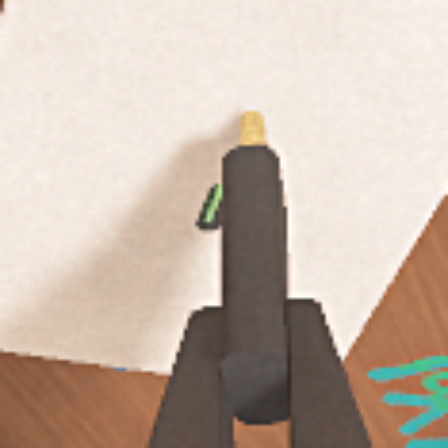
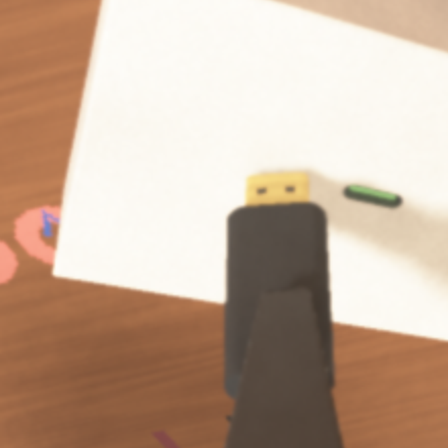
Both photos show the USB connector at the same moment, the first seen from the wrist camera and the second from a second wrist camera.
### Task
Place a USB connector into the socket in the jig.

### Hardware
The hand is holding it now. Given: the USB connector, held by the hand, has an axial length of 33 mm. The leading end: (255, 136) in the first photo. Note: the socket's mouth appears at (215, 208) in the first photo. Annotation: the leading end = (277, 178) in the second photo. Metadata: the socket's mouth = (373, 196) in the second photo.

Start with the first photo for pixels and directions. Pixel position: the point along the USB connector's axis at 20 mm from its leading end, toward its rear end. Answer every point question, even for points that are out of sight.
(255, 281)
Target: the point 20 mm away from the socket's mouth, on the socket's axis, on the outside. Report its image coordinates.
(215, 350)
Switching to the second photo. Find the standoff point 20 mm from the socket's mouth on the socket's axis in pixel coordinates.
(385, 309)
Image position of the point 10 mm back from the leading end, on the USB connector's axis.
(277, 235)
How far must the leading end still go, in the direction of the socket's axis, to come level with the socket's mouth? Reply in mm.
1.3 mm
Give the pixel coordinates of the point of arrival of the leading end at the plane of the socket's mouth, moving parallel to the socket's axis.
(276, 171)
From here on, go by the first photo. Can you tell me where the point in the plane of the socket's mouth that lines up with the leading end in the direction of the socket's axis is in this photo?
(254, 128)
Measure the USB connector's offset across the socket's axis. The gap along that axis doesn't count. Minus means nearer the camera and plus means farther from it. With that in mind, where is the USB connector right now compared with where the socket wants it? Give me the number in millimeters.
-13.1 mm
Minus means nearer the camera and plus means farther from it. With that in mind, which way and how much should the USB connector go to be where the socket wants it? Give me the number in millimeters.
+13.1 mm
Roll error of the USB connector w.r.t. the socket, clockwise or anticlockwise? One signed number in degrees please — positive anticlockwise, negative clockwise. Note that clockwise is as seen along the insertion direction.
23
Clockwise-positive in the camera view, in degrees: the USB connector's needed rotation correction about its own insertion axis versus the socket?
23°
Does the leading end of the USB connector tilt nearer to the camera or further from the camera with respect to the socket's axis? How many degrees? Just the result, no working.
Further, 1°
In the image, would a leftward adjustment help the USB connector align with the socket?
Yes
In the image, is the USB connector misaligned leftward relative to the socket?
No
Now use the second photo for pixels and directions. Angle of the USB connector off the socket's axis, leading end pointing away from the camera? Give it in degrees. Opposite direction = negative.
-1
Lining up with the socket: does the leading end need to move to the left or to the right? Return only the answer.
Right
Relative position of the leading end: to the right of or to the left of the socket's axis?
Left
